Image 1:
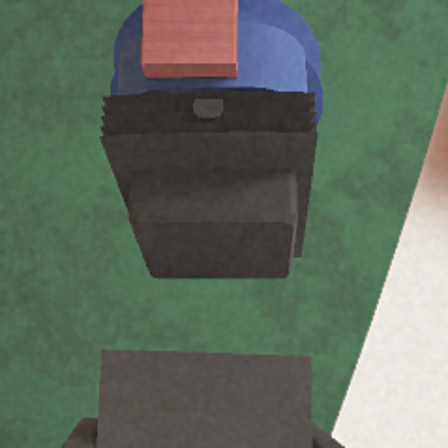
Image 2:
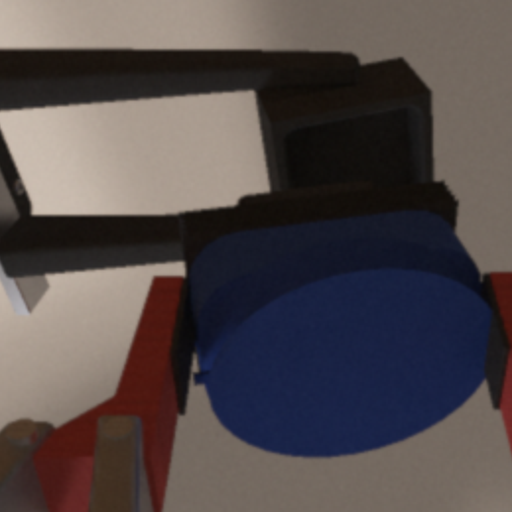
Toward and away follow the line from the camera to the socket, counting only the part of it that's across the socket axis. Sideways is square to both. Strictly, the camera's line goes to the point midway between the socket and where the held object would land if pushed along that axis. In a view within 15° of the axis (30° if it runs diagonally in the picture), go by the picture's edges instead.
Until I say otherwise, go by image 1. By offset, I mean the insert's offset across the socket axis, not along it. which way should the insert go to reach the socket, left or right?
left

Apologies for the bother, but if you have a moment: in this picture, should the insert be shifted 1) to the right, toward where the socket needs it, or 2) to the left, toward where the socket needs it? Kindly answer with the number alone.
2

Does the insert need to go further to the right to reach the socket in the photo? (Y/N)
N

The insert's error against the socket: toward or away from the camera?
Toward

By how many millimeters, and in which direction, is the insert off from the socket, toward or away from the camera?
18.6 mm toward the camera

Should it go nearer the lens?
No
